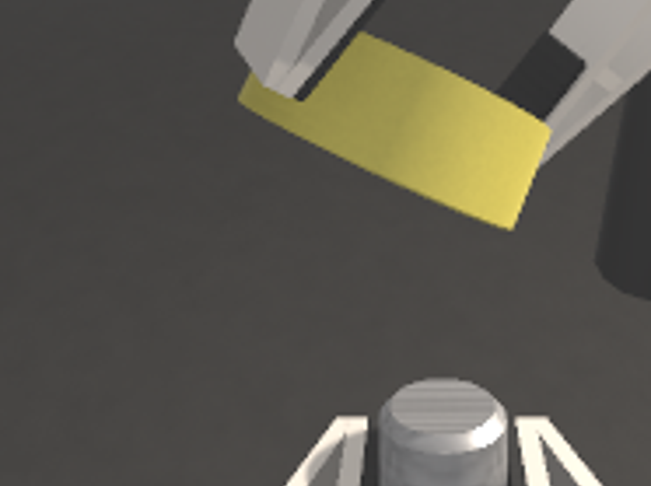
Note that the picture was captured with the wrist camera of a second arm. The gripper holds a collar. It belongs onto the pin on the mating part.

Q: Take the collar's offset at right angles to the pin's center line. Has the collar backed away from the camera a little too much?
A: Yes

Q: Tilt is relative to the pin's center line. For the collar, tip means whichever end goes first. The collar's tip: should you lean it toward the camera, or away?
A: away

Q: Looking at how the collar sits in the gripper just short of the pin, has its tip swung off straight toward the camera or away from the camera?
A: Its tip has swung 12° toward the camera.

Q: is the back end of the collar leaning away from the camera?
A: yes

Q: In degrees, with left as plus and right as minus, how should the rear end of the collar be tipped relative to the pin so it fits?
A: +25°

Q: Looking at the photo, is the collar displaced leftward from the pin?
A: Yes
